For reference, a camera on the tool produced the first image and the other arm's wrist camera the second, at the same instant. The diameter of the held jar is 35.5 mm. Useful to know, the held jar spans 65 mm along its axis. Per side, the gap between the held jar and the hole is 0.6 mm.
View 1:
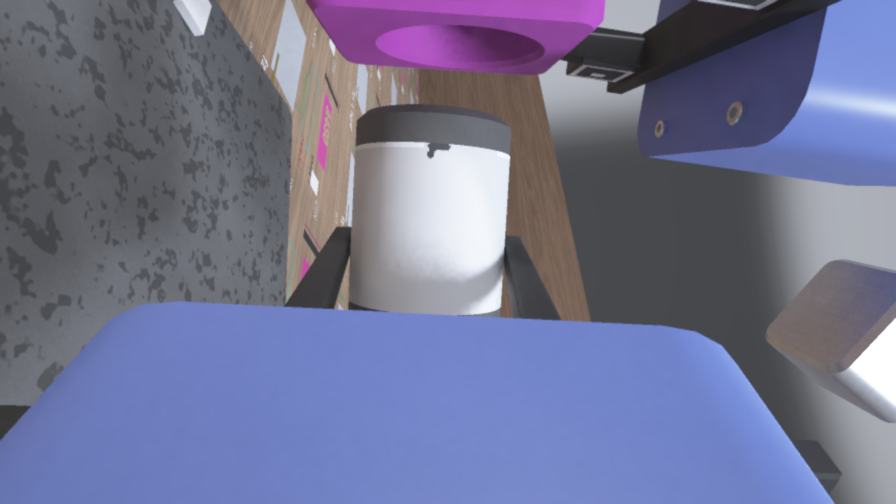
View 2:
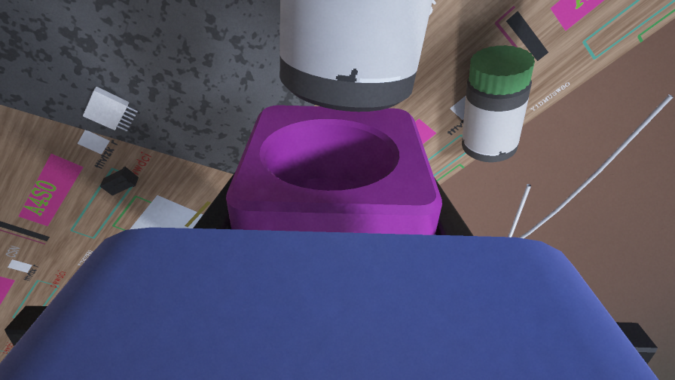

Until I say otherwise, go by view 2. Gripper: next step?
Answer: Tilt the held jar's rear end 4° left, pivoting on its leading end. Shift the held jar 3.9 mm left and 5.2 mm to the near side. Then push it straight in.
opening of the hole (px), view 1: [459, 50]
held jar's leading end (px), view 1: [434, 119]
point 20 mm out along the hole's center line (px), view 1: [455, 136]
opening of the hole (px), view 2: [329, 149]
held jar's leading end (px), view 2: [345, 86]
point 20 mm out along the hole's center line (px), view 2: [330, 81]
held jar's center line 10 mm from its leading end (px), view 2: [349, 49]
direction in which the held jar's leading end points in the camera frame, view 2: [-0.09, 0.81, 0.58]
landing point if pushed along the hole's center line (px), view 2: [343, 141]
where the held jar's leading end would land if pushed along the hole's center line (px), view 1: [438, 44]
